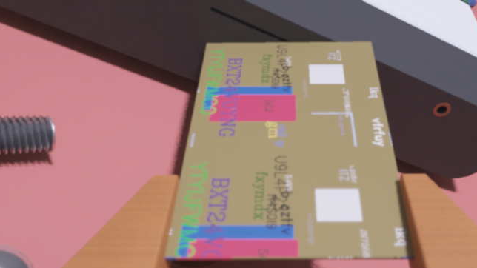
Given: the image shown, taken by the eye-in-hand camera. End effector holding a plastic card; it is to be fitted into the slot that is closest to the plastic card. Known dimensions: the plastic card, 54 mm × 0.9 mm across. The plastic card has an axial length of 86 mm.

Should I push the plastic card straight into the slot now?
Not yet. Turn the plastic card 26.4 degrees clockwise, as seen from its tail end. Then guide it straight in.
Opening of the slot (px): (288, 42)
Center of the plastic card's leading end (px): (288, 43)
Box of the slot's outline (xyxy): [213, 8, 357, 73]
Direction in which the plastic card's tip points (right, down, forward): [0.01, -0.75, 0.66]
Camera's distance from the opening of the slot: 17.3 cm
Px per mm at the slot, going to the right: 3.0
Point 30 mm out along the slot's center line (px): (289, 98)
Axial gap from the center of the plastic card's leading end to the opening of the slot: 0.2 mm
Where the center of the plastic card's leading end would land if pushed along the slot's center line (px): (288, 43)
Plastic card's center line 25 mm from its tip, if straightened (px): (288, 88)
